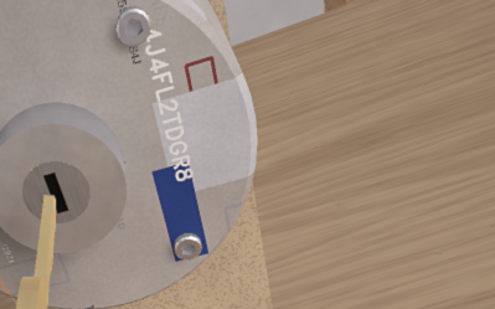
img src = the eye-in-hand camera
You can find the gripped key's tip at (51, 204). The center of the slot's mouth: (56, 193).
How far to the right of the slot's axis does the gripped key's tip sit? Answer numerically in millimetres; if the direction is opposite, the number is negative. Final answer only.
-0.8
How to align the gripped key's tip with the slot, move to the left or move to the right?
Right
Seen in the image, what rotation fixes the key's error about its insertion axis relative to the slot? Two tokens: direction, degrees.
anticlockwise 17
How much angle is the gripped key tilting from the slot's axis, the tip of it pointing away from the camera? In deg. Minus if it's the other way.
-6
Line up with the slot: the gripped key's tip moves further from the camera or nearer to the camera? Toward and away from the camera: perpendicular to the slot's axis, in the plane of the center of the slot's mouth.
Further
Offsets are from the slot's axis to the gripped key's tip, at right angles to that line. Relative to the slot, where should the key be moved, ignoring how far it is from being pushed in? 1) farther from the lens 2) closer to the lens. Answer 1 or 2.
1
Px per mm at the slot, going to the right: 4.7
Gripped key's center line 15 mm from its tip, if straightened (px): (47, 245)
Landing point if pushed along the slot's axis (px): (53, 181)
